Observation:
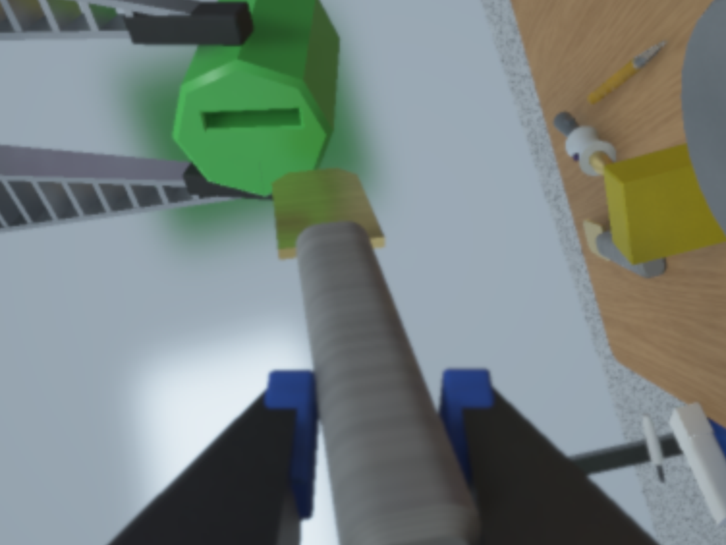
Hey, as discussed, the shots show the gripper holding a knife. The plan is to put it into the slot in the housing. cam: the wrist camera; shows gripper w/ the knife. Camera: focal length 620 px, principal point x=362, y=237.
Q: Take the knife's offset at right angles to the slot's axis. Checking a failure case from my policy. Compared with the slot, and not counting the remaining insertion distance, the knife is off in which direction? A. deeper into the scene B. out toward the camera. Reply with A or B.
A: A
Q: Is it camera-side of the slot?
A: No.
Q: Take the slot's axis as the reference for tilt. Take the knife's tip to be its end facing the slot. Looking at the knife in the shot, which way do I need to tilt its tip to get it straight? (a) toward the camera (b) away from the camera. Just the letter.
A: a
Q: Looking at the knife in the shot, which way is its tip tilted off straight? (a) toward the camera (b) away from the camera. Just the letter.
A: b
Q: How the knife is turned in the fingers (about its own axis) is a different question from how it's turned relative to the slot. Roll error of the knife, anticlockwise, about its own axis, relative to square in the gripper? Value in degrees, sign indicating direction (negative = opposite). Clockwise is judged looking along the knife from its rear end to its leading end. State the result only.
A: 2
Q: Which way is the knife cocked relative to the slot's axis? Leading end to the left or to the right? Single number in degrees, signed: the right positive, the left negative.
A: -6
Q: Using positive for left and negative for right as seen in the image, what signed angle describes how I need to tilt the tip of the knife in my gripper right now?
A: -6°
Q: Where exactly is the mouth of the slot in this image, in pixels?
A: x=252, y=120
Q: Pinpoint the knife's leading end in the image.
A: x=312, y=172
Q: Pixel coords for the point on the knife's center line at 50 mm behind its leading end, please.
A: x=335, y=261
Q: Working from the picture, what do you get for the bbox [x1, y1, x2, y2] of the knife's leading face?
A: [287, 167, 336, 176]
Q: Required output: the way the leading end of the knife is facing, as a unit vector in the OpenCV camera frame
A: [-0.16, -0.44, 0.88]
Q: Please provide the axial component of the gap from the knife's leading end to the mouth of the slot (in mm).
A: 3.0 mm
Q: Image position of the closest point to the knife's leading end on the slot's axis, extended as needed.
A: x=250, y=127
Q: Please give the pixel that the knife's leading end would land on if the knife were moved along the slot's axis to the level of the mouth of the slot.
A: x=313, y=165
